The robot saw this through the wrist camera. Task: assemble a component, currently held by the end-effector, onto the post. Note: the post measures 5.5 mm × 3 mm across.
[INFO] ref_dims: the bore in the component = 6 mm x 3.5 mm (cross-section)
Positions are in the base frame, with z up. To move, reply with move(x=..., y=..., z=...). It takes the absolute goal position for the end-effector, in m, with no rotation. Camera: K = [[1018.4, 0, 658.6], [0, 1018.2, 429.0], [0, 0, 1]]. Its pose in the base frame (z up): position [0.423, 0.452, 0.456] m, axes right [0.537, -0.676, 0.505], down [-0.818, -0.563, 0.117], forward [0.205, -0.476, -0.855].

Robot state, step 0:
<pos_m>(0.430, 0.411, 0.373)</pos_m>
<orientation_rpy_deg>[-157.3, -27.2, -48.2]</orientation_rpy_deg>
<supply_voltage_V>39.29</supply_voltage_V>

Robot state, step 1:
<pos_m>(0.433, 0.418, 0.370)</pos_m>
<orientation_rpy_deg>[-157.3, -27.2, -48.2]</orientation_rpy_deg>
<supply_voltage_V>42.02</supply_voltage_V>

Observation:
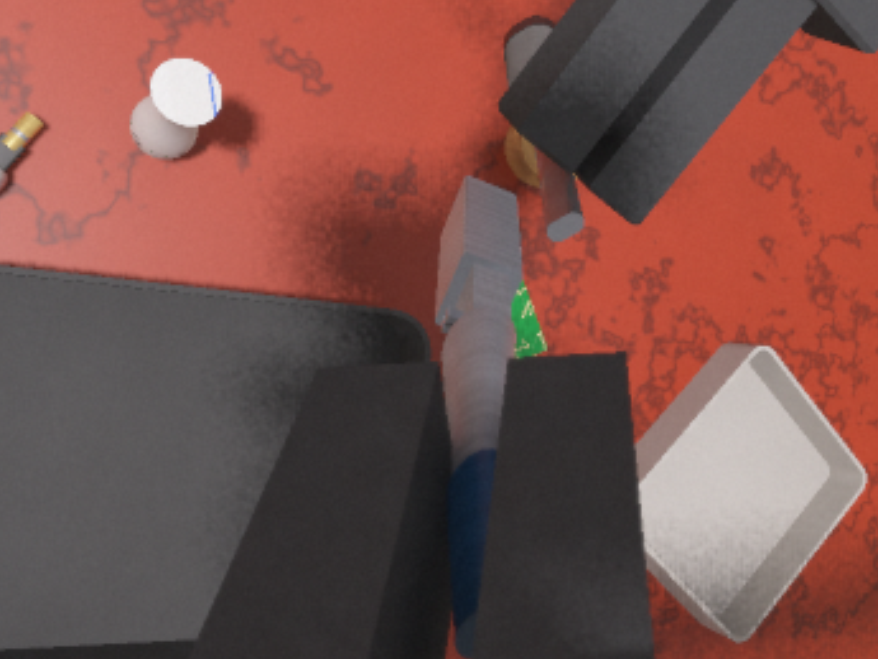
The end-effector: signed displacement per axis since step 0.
(0.003, 0.007, -0.003)
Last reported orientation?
[-157.3, -27.2, -48.2]
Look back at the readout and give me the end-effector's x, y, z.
(0.433, 0.418, 0.370)
